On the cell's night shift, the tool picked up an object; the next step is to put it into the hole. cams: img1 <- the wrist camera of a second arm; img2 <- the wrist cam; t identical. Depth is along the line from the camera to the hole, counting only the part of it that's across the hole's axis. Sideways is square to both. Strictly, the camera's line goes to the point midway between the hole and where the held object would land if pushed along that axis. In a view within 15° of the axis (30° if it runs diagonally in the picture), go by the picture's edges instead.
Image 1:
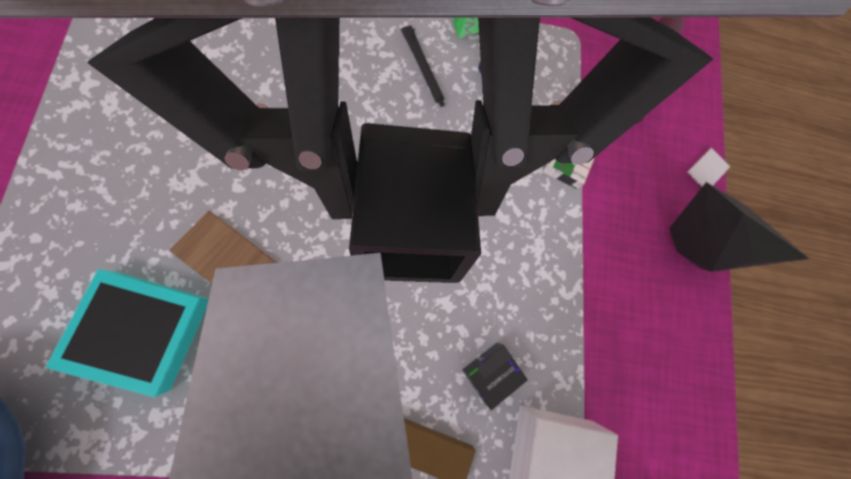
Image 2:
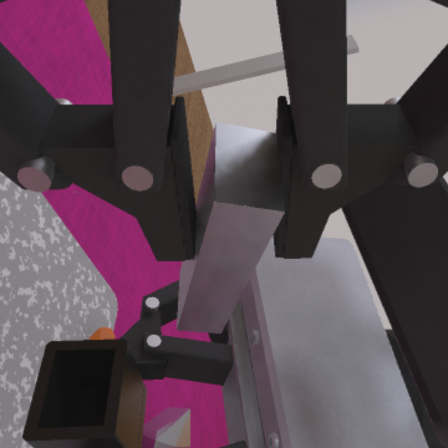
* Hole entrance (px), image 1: (412, 267)
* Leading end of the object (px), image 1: (310, 286)
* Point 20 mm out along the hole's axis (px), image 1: (411, 356)
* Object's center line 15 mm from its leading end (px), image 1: (308, 425)
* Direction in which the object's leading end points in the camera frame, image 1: [-0.20, -0.78, 0.59]
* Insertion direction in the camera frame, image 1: [-0.01, -0.91, 0.42]
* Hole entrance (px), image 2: (78, 386)
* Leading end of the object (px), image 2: (200, 302)
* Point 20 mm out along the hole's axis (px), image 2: (53, 349)
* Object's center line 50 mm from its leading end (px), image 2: (245, 176)
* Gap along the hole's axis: 15 mm
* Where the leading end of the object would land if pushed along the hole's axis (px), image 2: (204, 332)
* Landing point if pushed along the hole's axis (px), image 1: (325, 182)
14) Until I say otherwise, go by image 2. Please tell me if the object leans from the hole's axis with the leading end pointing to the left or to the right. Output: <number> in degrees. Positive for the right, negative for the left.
-9
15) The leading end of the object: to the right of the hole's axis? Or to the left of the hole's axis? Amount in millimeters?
Right, 36 mm
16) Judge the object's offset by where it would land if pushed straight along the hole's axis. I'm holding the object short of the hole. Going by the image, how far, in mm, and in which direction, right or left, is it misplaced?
36 mm, right
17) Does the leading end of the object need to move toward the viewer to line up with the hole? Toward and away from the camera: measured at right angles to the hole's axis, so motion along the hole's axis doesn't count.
Yes
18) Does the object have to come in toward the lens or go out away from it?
in
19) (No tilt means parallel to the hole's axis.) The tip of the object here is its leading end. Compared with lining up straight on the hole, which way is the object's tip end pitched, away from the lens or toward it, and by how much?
Away from the lens, 14°
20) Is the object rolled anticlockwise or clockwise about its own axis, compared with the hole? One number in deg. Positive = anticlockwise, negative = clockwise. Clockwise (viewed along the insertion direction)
0
